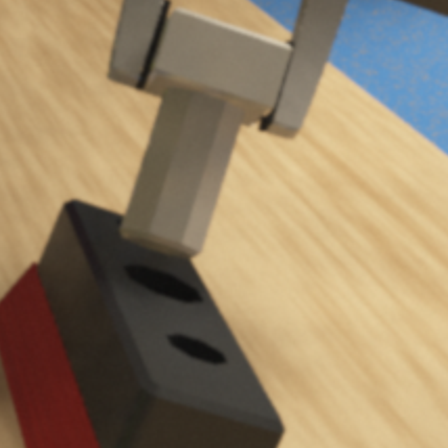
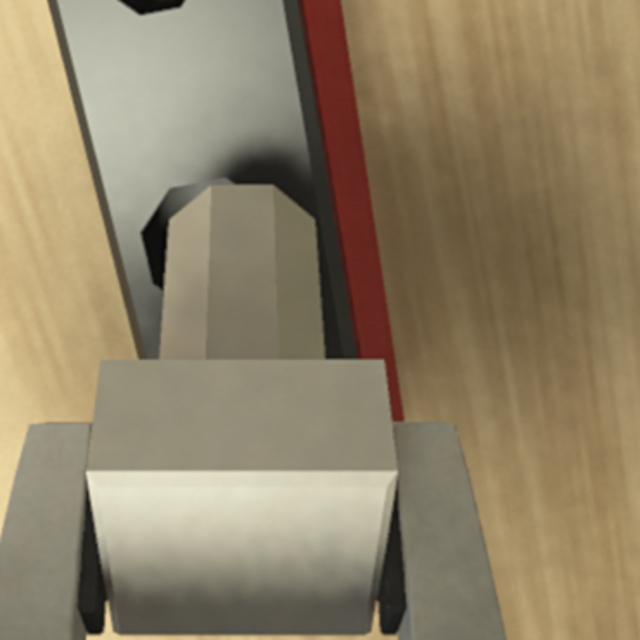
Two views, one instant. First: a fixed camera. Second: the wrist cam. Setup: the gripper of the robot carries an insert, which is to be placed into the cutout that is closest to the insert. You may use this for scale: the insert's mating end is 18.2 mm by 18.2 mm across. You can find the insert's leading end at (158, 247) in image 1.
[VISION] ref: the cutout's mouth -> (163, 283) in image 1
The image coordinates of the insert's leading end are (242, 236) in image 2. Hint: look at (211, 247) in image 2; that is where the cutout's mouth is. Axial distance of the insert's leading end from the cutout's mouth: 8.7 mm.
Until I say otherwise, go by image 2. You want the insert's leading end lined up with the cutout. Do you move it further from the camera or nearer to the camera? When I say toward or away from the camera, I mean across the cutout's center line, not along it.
further
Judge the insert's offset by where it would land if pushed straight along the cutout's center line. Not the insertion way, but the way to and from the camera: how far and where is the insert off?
5.3 mm too close to the camera
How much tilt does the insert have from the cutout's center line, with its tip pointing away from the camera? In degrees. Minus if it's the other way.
-21
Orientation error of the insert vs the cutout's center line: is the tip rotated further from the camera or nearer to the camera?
nearer
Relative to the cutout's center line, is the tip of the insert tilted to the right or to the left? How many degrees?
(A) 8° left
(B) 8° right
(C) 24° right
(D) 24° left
A
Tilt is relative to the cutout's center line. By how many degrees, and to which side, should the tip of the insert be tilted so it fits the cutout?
8° to the right
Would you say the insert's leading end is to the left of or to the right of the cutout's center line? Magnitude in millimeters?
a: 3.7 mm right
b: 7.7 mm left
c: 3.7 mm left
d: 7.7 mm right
a
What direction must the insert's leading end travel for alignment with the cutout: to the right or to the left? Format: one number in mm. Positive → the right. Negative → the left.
-3.7
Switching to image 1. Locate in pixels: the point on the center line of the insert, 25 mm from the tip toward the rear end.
(192, 140)
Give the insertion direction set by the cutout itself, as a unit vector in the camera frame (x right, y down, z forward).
[-0.39, 0.91, 0.14]
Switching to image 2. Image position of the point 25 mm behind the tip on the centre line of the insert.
(242, 378)
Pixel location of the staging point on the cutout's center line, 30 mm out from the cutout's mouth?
(189, 331)
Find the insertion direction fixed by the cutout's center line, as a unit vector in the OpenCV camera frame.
[0.06, -0.41, 0.91]
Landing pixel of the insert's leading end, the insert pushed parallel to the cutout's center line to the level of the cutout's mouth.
(245, 217)
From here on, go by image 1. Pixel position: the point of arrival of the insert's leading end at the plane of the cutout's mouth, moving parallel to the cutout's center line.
(143, 281)
